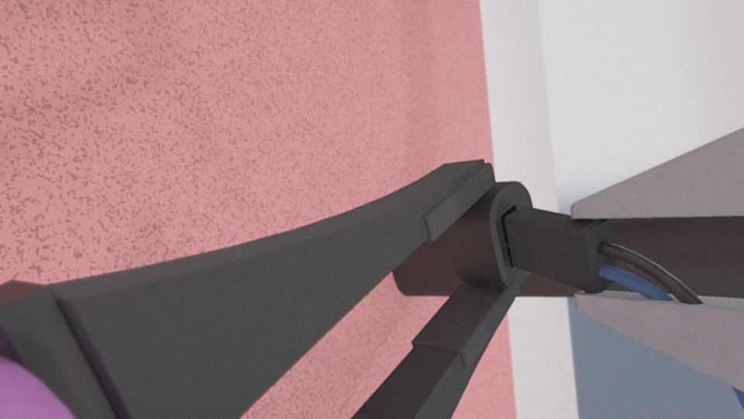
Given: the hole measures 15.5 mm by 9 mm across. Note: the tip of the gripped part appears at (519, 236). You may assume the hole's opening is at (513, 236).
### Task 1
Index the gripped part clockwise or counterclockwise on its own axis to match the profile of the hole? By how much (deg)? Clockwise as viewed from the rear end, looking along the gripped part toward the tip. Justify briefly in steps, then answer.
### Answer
Across its tip, its midline runs from (514, 211) to (523, 260)
Matched to the hole, that would run from (515, 210) to (522, 261)
So it's rolled about 2° counterclockwise
Answer: 2° clockwise
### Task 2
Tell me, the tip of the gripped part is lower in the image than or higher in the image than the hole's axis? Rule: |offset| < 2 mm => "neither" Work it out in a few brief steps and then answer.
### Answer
Tip at (519, 236), hole at (513, 236)
Gap along the axis ≈ 1.6 mm
Pushed straight in, it lands at (513, 236)
Its miss has a component of 0.2 px up in the image
Scale that way ≈ 3.72 px/mm
Offset = 0.2 / 3.72 = 0.1 mm
Answer: neither
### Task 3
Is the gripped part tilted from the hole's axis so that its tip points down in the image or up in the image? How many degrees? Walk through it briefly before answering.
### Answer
Tip at (519, 236)
20 mm back along its center line: (585, 254)
If it were straight, that would be at (596, 240)
The difference has a component of 14.9 px down in the image
At about 4.26 px/mm, that's 14.9 / 4.26 = 3.5 mm
Its rear end leans asin(3.5 / 20) = 10° that way, so its tip points up in the image
Answer: 10° up
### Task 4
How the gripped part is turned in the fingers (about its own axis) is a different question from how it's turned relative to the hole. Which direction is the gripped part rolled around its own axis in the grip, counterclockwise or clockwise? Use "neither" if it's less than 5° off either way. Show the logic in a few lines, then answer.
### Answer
Across its tip, its midline runs from (514, 211) to (523, 260)
Square in the fingers, that would run from (522, 208) to (516, 263)
So it's rolled about 21° counterclockwise
Answer: counterclockwise
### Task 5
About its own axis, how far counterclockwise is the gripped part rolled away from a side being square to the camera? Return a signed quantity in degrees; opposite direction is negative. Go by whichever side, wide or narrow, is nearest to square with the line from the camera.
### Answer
35
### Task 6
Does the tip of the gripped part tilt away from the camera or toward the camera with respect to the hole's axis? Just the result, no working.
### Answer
away
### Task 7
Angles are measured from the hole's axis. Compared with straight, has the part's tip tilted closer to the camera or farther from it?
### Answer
Farther from the camera.
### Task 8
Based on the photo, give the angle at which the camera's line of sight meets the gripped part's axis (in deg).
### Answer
50
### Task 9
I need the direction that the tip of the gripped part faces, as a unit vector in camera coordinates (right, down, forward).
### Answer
[-0.51, -0.17, 0.84]
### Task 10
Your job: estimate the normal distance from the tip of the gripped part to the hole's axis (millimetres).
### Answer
0.1
